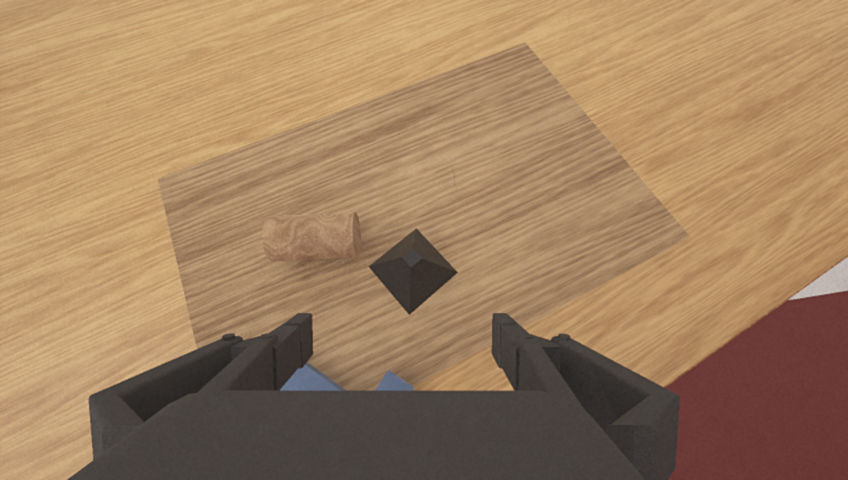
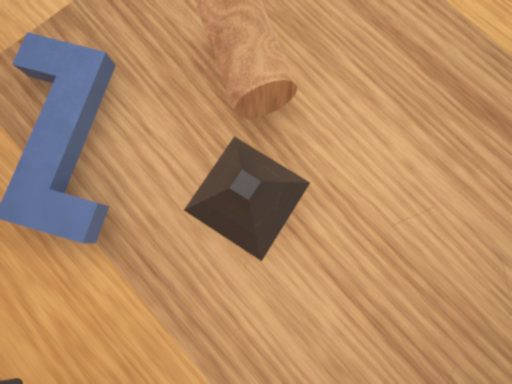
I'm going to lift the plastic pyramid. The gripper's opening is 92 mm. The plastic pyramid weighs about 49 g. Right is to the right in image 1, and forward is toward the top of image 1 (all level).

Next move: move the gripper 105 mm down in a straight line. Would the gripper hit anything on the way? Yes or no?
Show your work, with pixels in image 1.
Path of the gripper's tip: (402, 334) to (409, 343)
Height above the table: 119 mm to 13 mm
Nothing is in the way.
Answer: No
